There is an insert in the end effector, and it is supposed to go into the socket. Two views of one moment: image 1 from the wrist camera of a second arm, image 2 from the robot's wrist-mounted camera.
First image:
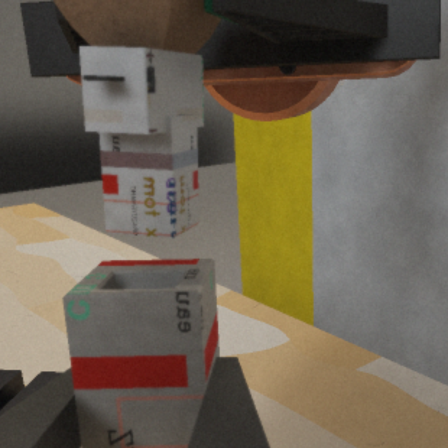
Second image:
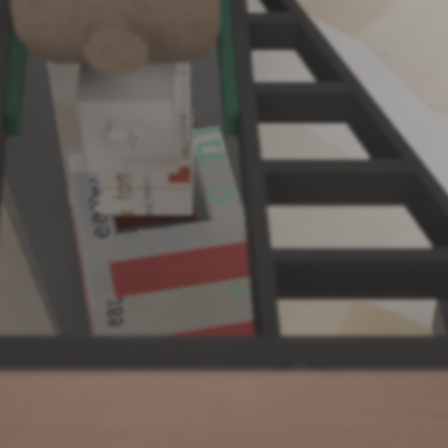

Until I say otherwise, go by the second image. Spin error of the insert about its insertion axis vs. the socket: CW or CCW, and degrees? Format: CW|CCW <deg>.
CW 12
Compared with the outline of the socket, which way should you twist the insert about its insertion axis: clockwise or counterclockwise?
Twist it counterclockwise.
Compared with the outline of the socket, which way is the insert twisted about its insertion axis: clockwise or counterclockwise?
It's twisted clockwise.
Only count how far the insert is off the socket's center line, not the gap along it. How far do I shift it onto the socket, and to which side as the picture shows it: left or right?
1.6 mm to the right
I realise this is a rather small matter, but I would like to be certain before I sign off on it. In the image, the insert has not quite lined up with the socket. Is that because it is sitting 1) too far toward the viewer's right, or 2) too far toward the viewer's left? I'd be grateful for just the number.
2
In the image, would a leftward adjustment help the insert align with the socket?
No
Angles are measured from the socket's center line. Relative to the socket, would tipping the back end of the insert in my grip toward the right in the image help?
Yes
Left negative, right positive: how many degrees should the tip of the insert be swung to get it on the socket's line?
-2°
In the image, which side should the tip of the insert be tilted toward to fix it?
Left
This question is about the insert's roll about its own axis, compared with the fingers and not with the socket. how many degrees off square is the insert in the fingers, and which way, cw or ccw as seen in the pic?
3° cw
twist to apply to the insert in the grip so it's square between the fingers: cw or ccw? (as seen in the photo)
ccw
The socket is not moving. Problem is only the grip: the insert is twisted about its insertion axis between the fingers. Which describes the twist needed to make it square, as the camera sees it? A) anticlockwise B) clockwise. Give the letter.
A
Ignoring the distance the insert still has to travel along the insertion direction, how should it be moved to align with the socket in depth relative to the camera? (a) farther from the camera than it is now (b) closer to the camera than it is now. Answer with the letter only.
a
